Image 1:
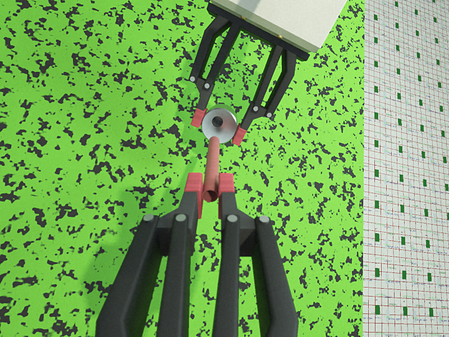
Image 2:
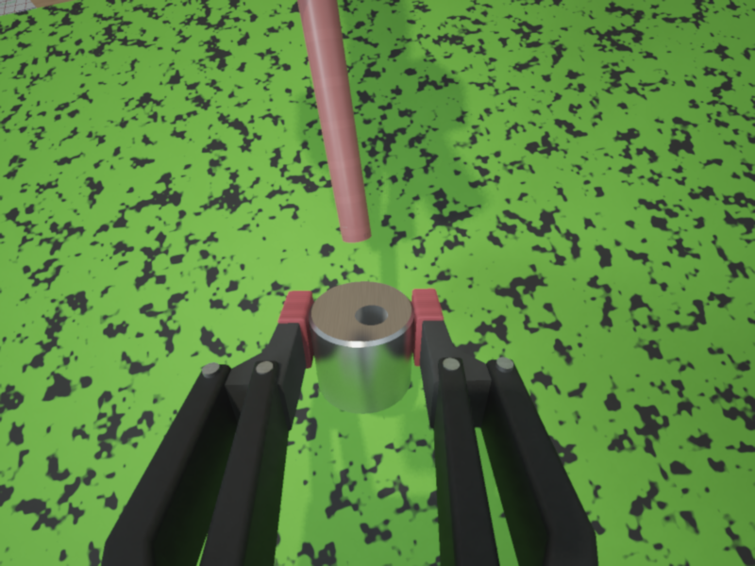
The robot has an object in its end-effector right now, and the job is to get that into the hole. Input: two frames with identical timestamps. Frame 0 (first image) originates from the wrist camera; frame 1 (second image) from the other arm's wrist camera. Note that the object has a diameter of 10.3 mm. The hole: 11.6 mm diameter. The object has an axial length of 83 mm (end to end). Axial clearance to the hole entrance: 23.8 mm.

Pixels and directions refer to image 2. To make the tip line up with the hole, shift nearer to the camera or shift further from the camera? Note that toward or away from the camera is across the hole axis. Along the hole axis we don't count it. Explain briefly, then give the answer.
Image 2: tip at [356, 237], hole at [371, 314]
Image 1: tip at [214, 141], hole at [217, 121]
Let g be the gap along the axis, d the offset away from image 2's camera, and s the offset to the right in image 2
s ≈ -4.0 mm
In image 2 it looks 27.0 mm out along the axis: 0.79 g + 0.62 d + 0.01 s = 27.0
In image 1 it looks 18.0 mm out along the axis: 0.21 g + 0.98 d + 0.05 s = 18.0
Solving: g = 23.6 mm, d = 13.5 mm
So: nearer
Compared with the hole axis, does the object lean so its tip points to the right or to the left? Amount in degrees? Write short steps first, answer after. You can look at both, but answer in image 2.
Tip at [356, 237]
50 mm back along its center line: [329, 71]
If it were straight, that would be at [348, 69]
The difference has a component of 20.3 px to the left
At about 3.62 px/mm, that's 20.3 / 3.62 = 5.6 mm
Its rear end leans asin(5.6 / 50) = 6° that way, so its tip points to the right
So: right, 6°
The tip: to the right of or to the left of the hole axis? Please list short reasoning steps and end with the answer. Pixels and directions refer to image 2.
Tip at [356, 237], hole at [371, 314]
Gap along the axis ≈ 23.8 mm
Pushed straight in, it lands at [359, 293]
Its miss has a component of 10.9 px to the left
Scale that way ≈ 2.72 px/mm
Offset = 10.9 / 2.72 = 4.0 mm
So: left
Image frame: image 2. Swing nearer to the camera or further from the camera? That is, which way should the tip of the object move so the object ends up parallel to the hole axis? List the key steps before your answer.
If it were straight, the object would be seen about 65° from end-on
It's seen about 71° from end-on
Its rear end leans 71 - 65 = 6° further from the camera, so its tip points nearer to the camera
So: further
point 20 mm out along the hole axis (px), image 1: [215, 125]
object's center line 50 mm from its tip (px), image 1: [212, 168]
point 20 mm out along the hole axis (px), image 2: [370, 265]
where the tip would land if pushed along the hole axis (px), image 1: [216, 134]
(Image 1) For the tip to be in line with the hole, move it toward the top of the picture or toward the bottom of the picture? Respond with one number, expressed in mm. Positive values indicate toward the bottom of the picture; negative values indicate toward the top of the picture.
-14.0
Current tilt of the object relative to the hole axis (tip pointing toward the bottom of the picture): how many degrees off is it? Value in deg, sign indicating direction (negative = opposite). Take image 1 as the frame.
-8
